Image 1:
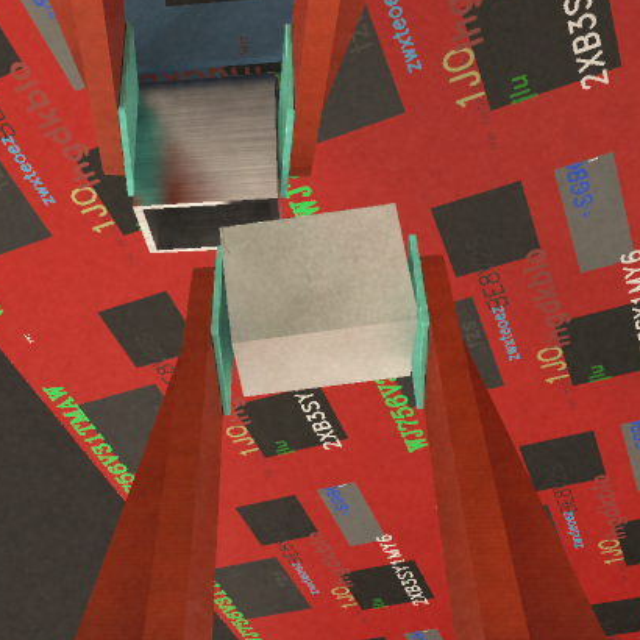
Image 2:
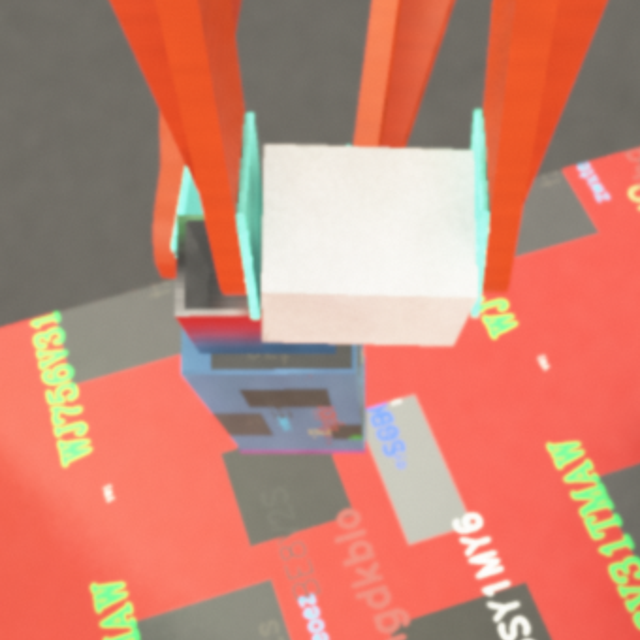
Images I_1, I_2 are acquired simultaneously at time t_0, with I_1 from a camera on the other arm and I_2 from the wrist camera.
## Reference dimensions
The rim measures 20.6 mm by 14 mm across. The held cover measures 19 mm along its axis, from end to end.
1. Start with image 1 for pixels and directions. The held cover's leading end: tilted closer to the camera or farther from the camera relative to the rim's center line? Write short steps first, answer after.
Leading end at (308, 248)
10 mm back along its center line: (317, 307)
If it were straight, that would be at (310, 309)
The difference has a component of 2.0 px closer to the camera
At about 2.96 px/mm, that's 2.0 / 2.96 = 0.7 mm
Its rear end leans asin(0.7 / 10) = 4° that way, so its leading end points farther from the camera
=> farther
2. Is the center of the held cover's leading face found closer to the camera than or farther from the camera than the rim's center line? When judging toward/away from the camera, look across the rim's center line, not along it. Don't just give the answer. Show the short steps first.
Image 1: leading end at (308, 248), rim at (210, 227)
Image 2: leading end at (358, 278), rim at (252, 264)
Let g be the gap along the axis, d the offset away from image 1's camera, and s the offset to the right in image 1
s ≈ 14.4 mm
In image 1 it looks 3.0 mm out along the axis: 0.87 g + 0.5 d - 0.03 s = 3.0
In image 2 it looks -6.3 mm out along the axis: 0.33 g - 0.87 d - 0.38 s = -6.3
Solving: g = 2.8 mm, d = 2.0 mm
=> farther
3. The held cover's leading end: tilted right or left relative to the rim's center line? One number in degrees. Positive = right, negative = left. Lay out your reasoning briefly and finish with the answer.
Leading end at (308, 248)
10 mm back along its center line: (317, 307)
If it were straight, that would be at (310, 309)
The difference has a component of 6.5 px right
At about 7.0 px/mm, that's 6.5 / 7.0 = 0.9 mm
Its rear end leans asin(0.9 / 10) = 5° that way, so its leading end points left
=> -5
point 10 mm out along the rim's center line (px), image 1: (210, 287)
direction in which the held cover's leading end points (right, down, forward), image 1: [-0.08, -0.89, 0.44]
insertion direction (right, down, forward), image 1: [0.01, -0.93, 0.37]
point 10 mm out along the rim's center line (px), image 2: (243, 239)
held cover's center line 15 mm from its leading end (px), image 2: (367, 232)
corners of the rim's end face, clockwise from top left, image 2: (176, 214), (329, 213), (329, 314), (174, 315)
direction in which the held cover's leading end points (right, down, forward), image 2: [-0.06, 0.18, 0.98]
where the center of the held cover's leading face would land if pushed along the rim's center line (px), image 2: (358, 284)
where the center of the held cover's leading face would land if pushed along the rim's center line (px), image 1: (307, 231)
